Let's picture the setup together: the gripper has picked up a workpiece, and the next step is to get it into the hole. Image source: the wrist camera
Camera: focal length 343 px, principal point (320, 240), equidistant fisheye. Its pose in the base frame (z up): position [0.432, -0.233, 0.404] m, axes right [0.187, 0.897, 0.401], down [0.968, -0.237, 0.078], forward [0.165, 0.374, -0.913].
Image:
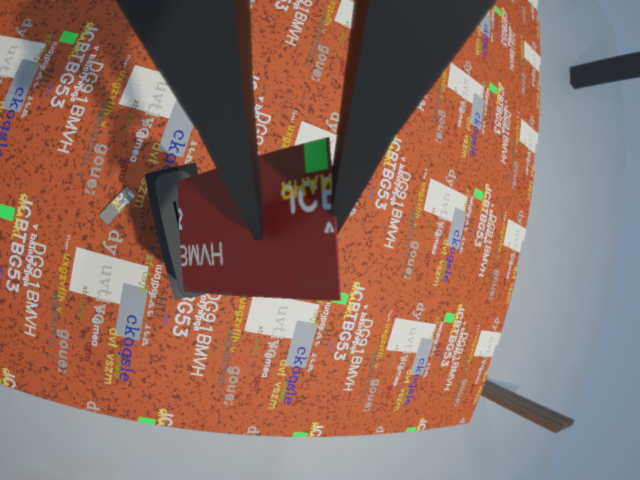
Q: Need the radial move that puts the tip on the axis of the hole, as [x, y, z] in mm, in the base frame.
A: [8.3, 0.5, 0.0]

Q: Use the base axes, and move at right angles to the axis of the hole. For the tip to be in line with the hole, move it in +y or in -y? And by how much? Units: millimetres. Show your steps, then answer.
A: Move right ≈ 2.1 mm, along [0.20, 0.98, 0.00]
Move down in the image ≈ 8.1 mm, along [0.98, -0.20, 0.00]
y: 2.1 × 0.98 + 8.1 × -0.2 = 0.4 mm
So: 0.4 mm +y

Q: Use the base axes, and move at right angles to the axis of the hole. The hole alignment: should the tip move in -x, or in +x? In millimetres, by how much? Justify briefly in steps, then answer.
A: Move right ≈ 2.1 mm, along [0.20, 0.98, 0.00]
Move down in the image ≈ 8.1 mm, along [0.98, -0.20, 0.00]
x: 2.1 × 0.2 + 8.1 × 0.98 = 8.4 mm
So: 8.4 mm +x

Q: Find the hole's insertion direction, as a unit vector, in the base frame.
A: [0.00, 0.00, -1.00]

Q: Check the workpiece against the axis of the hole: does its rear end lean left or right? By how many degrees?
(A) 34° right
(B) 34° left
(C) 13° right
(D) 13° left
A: A

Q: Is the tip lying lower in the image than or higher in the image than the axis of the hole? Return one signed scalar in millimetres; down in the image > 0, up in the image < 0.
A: -8.1

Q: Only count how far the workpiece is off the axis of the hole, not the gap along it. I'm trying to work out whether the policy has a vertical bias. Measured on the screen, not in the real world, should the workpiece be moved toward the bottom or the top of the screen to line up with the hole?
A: Bottom

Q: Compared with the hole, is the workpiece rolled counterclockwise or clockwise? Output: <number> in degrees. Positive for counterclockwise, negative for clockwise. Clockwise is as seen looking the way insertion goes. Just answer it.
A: -12

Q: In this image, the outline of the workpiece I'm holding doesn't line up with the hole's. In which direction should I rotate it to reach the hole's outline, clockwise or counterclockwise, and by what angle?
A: Counterclockwise, 12°.

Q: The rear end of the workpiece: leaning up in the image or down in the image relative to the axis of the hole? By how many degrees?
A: 6° up

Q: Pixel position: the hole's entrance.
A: (183, 241)

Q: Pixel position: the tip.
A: (180, 236)

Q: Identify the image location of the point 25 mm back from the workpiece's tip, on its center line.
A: (212, 232)

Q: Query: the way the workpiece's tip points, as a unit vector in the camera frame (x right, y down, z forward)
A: [-0.84, 0.06, 0.54]

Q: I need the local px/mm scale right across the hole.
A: 1.5

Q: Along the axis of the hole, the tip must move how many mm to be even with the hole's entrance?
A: Hard to tell from nearly end-on: roughly 58 to 83 mm. A side view would settle it.

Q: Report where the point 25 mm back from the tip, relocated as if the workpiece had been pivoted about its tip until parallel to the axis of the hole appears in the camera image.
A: (180, 240)

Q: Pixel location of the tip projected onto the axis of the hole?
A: (185, 252)

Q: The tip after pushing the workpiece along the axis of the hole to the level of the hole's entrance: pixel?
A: (179, 229)

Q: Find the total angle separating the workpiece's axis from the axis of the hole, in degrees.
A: 35
